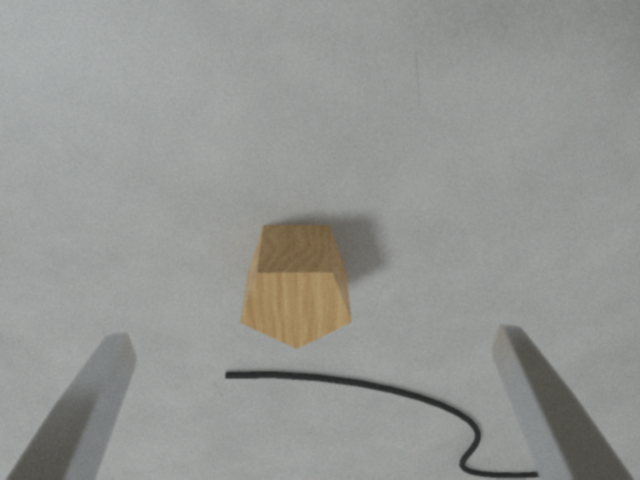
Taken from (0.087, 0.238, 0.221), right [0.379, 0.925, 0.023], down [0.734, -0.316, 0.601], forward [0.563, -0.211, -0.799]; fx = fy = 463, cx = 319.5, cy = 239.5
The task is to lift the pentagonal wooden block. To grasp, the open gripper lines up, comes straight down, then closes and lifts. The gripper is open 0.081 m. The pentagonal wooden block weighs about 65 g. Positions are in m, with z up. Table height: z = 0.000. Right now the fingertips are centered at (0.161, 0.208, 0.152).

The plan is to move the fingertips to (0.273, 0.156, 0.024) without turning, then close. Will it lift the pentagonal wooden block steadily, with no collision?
No

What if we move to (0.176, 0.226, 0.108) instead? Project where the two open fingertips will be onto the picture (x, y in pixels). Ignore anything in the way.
(252, 245) and (513, 240)

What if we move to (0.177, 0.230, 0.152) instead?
(255, 360) and (603, 352)

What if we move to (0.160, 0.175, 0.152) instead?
(10, 379) and (354, 371)
